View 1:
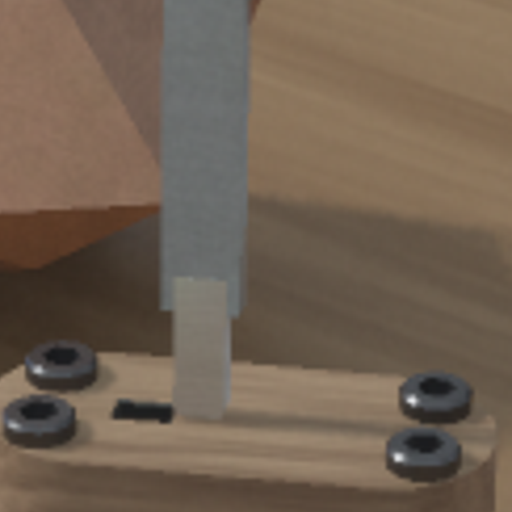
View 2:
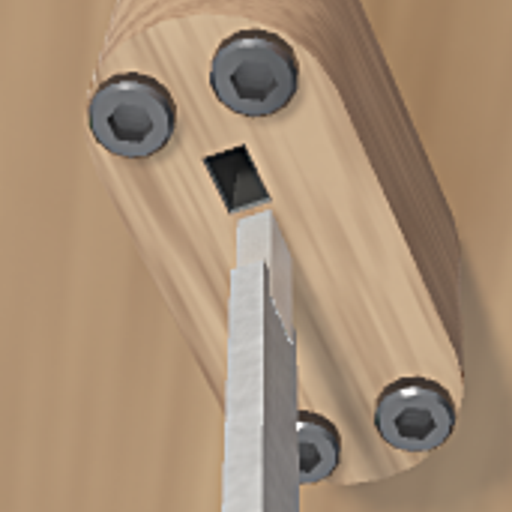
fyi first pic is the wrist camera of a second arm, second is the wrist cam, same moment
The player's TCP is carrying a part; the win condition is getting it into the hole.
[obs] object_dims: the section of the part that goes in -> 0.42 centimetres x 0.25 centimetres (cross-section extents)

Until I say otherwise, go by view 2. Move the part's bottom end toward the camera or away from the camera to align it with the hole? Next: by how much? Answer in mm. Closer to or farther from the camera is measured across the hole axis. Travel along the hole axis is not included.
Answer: Toward, 4 mm
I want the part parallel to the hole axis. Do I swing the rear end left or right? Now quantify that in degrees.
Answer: Left, 3 deg
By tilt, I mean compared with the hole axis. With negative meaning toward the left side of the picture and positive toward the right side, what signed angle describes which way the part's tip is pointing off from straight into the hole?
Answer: -3°
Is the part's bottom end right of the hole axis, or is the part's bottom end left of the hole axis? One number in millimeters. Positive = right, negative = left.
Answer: 2
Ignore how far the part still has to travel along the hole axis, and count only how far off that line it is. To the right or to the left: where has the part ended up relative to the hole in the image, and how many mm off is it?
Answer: To the right, 2 mm
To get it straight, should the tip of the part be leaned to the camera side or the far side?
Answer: Lean it 2° to the camera side.
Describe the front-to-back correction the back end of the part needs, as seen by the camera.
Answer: Leaning away from the camera
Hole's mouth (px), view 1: [144, 411]
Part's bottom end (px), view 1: [201, 412]
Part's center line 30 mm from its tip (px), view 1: [206, 60]
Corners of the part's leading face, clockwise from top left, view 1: [183, 405], [224, 409], [219, 419], [178, 415]
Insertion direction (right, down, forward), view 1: [-0.03, 0.87, 0.50]
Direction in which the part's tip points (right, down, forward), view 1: [-0.04, 0.90, 0.44]
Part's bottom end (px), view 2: [264, 233]
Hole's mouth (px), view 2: [237, 179]
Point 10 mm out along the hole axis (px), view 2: [225, 256]
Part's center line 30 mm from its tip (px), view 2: [262, 491]
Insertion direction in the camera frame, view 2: [0.06, -0.53, 0.85]
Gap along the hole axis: 0 mm
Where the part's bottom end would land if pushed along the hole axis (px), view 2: [264, 231]
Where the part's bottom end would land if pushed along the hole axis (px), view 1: [201, 414]
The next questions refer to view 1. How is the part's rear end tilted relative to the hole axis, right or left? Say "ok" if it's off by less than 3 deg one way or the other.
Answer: ok
